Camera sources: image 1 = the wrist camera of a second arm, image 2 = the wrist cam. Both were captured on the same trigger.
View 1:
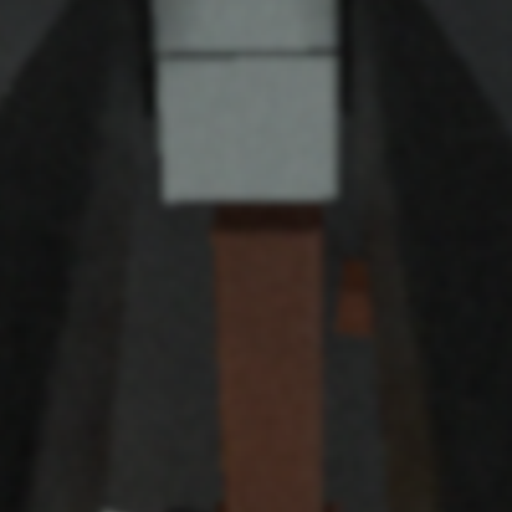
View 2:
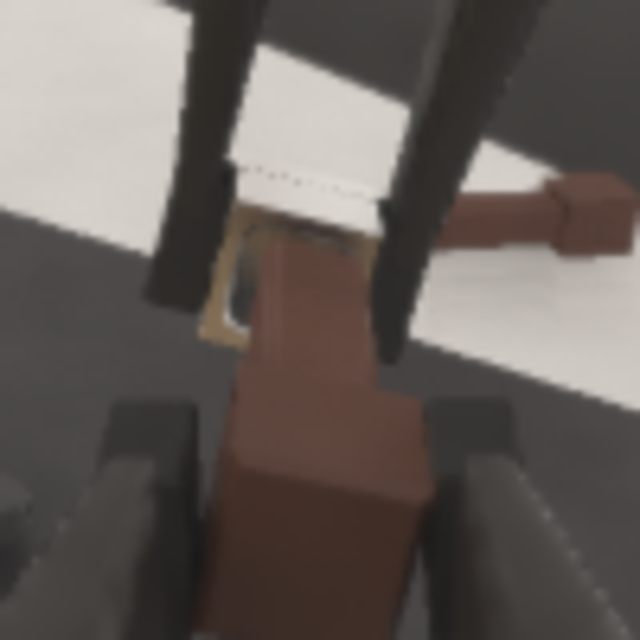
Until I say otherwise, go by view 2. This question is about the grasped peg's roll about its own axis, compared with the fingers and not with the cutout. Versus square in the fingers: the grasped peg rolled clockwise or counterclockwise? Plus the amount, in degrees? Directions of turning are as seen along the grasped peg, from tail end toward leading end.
13.7° clockwise
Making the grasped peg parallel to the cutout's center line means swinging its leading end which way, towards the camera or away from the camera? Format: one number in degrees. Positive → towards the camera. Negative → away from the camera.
-0.1
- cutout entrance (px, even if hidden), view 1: (250,157)
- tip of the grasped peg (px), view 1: (268,204)
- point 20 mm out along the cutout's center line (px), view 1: (254,302)
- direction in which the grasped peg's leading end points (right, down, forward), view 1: [-0.02, -0.93, -0.37]
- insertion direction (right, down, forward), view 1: [-0.02, -0.93, -0.37]
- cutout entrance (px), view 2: (289,287)
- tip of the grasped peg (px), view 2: (307,295)
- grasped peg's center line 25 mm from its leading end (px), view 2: (308,363)
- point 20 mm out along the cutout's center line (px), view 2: (288,338)
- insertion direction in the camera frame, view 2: [-0.01, -0.34, 0.94]
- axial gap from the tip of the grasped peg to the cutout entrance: 5.6 mm
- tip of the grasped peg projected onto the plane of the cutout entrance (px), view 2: (307,282)
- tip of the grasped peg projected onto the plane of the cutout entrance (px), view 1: (267,161)
